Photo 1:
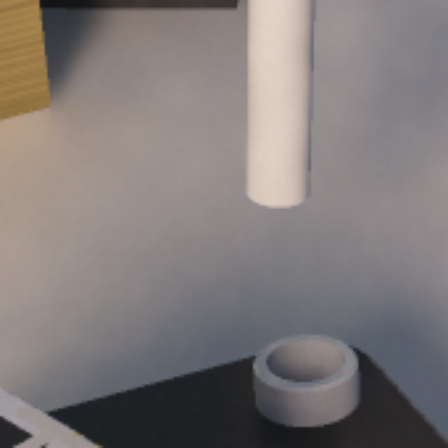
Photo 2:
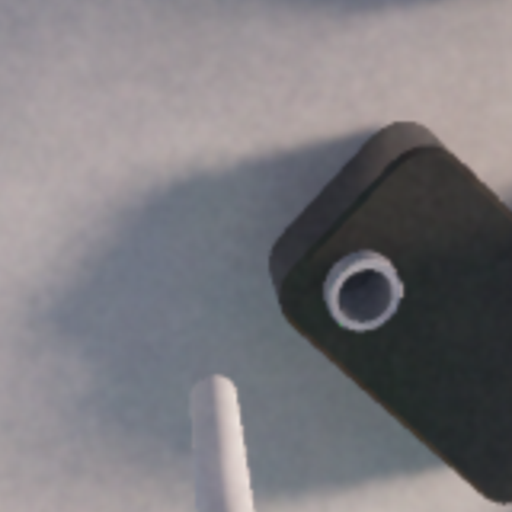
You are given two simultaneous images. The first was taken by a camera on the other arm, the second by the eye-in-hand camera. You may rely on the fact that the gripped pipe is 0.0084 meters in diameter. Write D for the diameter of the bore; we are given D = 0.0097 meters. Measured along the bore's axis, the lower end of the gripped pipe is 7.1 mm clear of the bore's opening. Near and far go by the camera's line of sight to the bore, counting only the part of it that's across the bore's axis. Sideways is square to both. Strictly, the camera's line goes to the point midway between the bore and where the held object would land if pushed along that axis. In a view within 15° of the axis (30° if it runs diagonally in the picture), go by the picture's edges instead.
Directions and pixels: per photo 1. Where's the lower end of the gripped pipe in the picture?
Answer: (278, 192)
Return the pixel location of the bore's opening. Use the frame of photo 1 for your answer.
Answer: (306, 360)
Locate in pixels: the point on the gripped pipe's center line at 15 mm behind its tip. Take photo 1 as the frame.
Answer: (279, 90)
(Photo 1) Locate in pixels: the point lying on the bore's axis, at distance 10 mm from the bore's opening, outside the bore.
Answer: (302, 291)
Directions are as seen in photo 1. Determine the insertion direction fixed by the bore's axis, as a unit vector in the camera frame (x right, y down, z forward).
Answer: [-0.02, 0.85, 0.53]
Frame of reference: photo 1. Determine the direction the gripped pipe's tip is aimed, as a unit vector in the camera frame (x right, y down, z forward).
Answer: [-0.09, 0.85, 0.52]
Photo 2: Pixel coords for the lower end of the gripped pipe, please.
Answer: (213, 397)
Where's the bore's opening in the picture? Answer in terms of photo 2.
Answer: (365, 296)
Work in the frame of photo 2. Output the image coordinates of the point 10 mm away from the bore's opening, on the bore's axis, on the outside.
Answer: (373, 313)
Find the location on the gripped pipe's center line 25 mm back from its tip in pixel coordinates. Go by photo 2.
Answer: (217, 442)
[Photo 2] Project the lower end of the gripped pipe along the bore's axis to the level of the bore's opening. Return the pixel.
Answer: (211, 384)
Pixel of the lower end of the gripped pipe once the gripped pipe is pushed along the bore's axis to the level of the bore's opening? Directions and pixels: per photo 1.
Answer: (280, 238)
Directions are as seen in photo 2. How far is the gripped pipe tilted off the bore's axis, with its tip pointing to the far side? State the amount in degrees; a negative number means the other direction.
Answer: +4
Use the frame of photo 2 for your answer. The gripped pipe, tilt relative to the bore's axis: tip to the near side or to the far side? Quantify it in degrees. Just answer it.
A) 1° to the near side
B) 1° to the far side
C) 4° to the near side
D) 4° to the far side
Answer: D
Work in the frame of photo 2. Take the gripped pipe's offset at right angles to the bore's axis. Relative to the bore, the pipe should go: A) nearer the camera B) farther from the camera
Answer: A
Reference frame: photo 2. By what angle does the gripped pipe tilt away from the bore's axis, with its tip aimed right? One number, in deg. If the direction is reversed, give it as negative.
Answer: 0
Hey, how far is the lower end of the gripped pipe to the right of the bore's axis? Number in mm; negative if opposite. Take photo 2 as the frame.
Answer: -30.8
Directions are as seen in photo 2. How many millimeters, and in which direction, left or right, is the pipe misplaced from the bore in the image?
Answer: 30.8 mm, left
